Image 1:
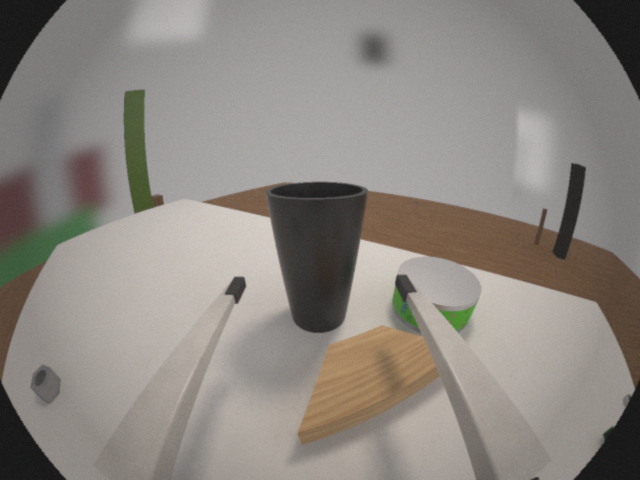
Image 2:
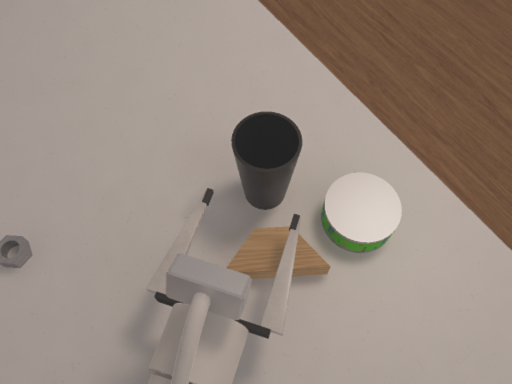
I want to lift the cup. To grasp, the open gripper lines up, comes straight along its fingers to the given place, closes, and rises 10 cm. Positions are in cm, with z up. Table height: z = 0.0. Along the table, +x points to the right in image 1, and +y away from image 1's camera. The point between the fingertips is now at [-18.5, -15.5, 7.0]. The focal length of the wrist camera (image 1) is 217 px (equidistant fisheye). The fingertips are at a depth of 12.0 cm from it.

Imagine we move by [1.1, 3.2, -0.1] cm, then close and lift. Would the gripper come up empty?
Yes.
